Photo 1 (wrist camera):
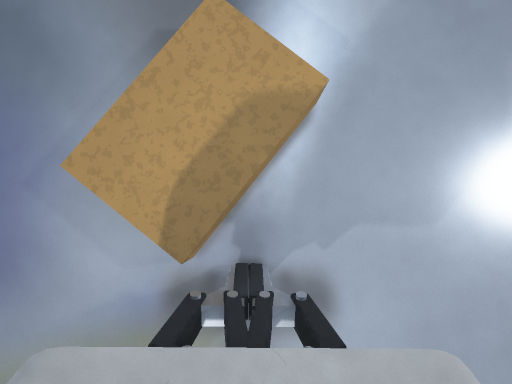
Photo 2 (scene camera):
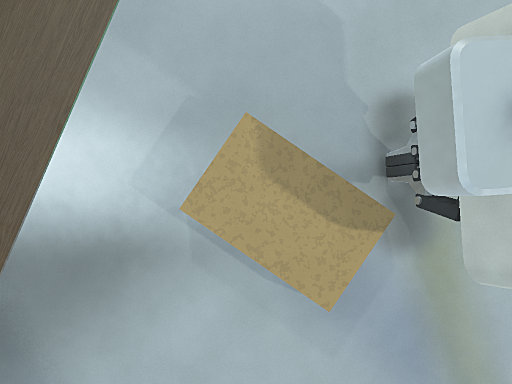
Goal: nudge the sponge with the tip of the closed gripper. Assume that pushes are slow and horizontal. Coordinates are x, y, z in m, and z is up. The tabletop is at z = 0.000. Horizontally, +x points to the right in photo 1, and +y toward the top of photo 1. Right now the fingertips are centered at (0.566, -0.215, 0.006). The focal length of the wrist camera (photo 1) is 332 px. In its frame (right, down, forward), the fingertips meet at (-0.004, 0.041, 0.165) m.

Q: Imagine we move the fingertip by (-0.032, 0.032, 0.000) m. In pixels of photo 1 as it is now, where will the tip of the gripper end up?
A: (186, 209)

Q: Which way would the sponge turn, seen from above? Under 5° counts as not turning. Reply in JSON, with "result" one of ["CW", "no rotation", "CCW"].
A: {"result": "CW"}
